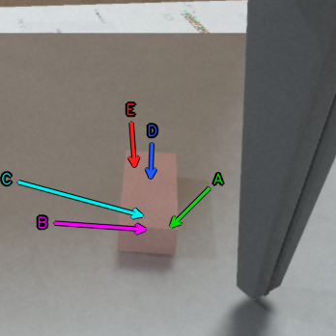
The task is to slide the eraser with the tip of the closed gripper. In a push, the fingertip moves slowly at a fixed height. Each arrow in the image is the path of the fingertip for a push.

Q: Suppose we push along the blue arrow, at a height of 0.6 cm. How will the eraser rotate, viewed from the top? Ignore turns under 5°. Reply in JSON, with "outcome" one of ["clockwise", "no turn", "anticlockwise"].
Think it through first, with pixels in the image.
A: The push goes from (151, 143) to (150, 177).
In the image, it goes mostly down.
The center of mass is at (148, 198).
The push's line passes through the center of mass.
Pushing down, through the center of mass, slides it with almost no turn.
Answer: {"outcome": "no turn"}
